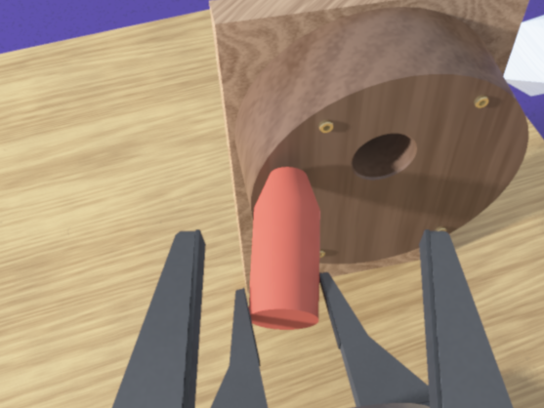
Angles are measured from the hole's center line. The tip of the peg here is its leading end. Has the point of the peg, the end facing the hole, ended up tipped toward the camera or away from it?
Toward the camera
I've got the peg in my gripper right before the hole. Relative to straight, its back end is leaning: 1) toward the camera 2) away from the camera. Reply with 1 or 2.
2
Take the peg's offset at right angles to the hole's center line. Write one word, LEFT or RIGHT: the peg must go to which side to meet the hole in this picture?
RIGHT
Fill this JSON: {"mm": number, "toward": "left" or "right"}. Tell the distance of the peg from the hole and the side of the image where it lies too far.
{"mm": 36.2, "toward": "left"}
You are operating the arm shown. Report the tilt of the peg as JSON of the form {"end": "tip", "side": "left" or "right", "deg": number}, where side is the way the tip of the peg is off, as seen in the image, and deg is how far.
{"end": "tip", "side": "right", "deg": 16}
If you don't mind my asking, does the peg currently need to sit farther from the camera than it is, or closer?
farther
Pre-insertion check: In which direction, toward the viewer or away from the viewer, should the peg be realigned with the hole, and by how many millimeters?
Away from the viewer, 12.2 mm
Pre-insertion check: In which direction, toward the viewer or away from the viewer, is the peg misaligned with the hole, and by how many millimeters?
Toward the viewer, 12.2 mm
